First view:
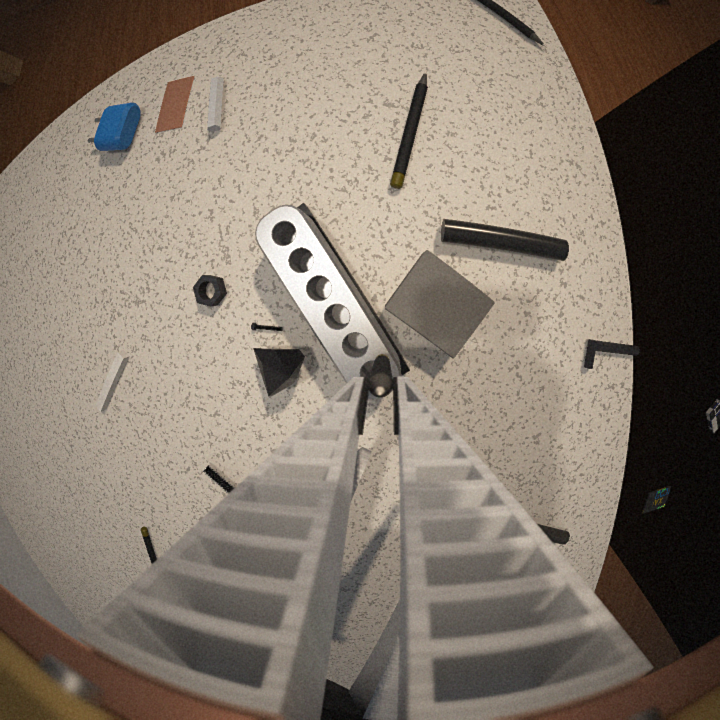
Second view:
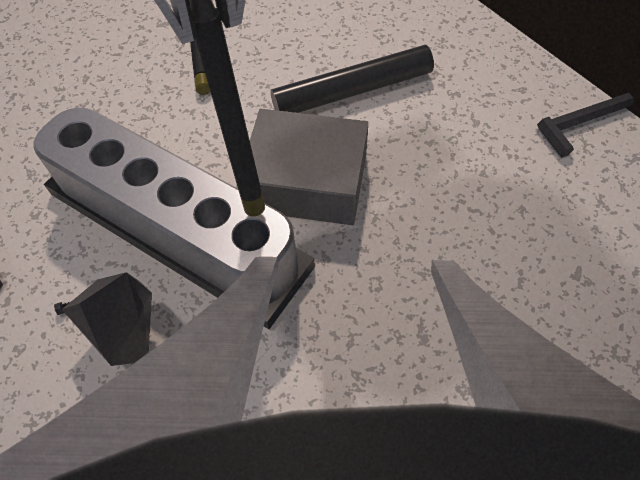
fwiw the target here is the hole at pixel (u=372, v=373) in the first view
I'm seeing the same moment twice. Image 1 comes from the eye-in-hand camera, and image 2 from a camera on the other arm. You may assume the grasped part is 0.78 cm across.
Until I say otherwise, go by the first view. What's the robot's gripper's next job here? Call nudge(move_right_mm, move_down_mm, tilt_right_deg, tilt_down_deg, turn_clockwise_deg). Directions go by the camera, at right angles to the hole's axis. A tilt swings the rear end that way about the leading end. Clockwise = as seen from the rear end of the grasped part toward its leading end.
nudge(-5.0, 7.3, 0, 8, 0)

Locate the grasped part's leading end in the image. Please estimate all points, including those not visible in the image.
(382, 361)

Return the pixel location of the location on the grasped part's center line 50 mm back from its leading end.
(381, 373)

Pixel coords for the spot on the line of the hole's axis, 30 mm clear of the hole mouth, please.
(370, 390)

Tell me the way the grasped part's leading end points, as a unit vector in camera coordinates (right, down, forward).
[0.07, -0.09, 0.99]

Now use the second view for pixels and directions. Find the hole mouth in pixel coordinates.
(250, 234)

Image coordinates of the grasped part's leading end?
(255, 210)

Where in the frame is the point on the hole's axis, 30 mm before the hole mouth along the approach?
(238, 185)

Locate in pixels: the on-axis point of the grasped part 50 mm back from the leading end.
(226, 100)

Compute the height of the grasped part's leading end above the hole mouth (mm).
2.8 mm

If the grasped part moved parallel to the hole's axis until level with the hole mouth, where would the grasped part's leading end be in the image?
(256, 214)

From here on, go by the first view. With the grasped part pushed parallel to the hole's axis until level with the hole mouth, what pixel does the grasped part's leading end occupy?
(382, 360)
